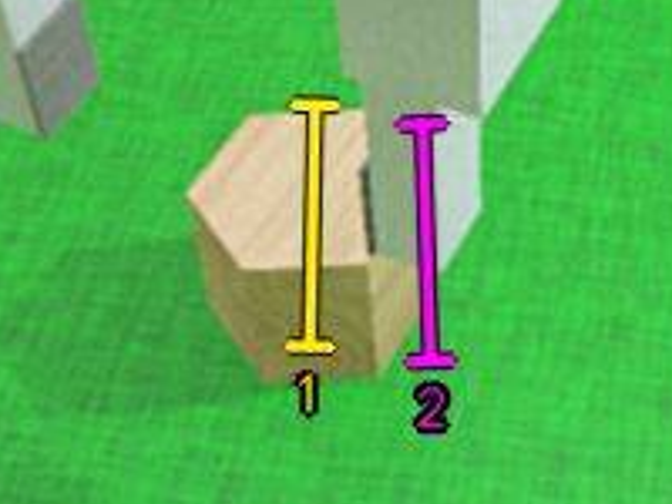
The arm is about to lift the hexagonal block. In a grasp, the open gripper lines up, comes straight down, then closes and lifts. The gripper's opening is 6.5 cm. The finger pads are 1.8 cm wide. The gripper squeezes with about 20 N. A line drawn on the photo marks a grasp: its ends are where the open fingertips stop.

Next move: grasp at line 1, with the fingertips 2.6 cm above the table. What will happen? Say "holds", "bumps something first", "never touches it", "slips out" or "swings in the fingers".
holds
